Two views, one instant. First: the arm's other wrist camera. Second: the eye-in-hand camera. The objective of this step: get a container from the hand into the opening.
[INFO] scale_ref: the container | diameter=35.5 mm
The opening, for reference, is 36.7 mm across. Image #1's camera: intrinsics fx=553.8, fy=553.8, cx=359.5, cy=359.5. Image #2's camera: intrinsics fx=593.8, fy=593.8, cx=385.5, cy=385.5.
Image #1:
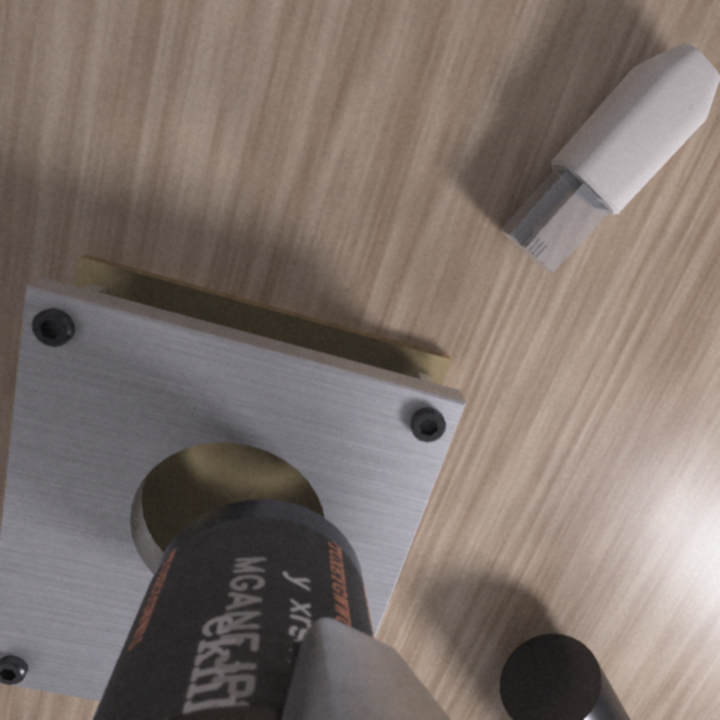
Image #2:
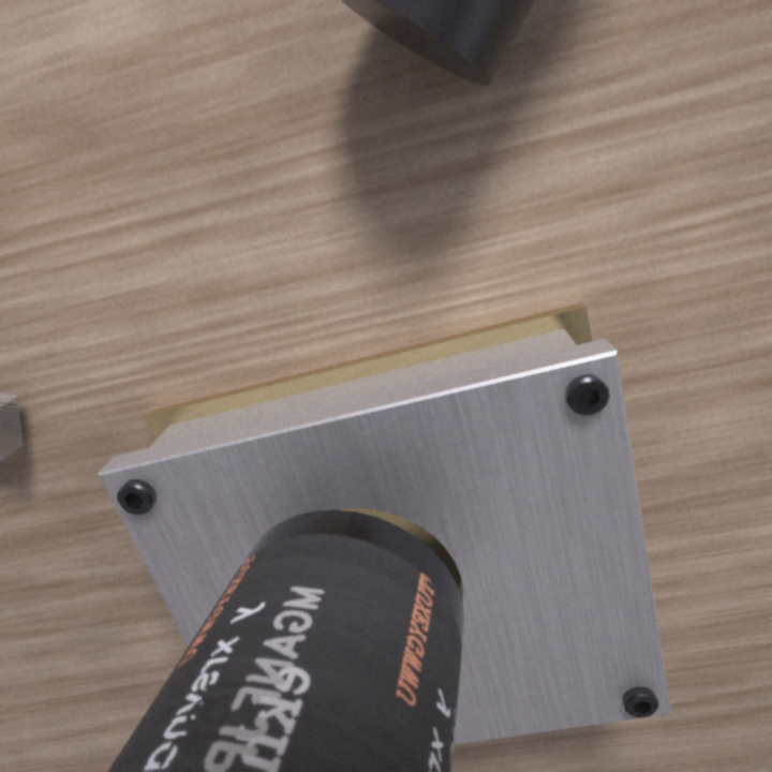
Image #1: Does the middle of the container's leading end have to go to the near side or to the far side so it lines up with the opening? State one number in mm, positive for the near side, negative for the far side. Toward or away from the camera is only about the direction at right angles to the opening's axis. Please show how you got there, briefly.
Image #1: leading end at (261, 587), opening at (228, 529)
Image #2: leading end at (352, 599), opening at (361, 594)
Let g be the gap along the axis, d the offset away from image #1's camera, and s the offset to the right in image #1
s ≈ 8.2 mm
In image #1 it looks 7.9 mm out along the axis: 0.61 g + 0.79 d - 0.05 s = 7.9
In image #2 it looks 0.8 mm out along the axis: 0.66 g - 0.3 d - 0.68 s = 0.8
Solving: g = 10.7 mm, d = 2.3 mm
Answer: 2.3
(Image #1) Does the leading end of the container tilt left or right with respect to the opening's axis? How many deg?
3 degrees left
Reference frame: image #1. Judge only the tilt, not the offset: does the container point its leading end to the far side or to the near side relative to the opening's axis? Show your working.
If it were straight, the container would be seen about 42° from end-on
It's seen about 35° from end-on
Its rear end leans 42 - 35 = 7° to the near side, so its leading end points to the far side
Answer: far side
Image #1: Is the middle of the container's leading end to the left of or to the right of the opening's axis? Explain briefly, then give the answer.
Leading end at (261, 587), opening at (228, 529)
Gap along the axis ≈ 10.7 mm
Pushed straight in, it lands at (268, 547)
Its miss has a component of 43.2 px right
Scale that way ≈ 5.29 px/mm
Offset = 43.2 / 5.29 = 8.2 mm
Answer: right
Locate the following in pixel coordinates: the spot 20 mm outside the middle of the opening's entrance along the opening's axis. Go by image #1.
(204, 608)
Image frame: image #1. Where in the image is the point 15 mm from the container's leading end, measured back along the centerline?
(254, 650)
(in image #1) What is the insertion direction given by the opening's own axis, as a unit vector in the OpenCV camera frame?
[-0.03, -0.33, 0.94]
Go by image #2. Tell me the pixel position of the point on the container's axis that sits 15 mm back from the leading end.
(326, 675)
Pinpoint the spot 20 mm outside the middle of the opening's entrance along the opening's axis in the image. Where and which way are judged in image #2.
(348, 688)
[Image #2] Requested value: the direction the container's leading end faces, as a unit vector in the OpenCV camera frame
[0.19, -0.36, 0.91]
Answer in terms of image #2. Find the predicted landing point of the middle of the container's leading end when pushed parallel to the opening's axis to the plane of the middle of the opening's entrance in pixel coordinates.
(359, 556)
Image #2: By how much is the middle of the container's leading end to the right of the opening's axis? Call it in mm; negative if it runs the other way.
-1.3
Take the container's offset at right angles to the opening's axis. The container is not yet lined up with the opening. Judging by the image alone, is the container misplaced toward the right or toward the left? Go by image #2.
Toward the left
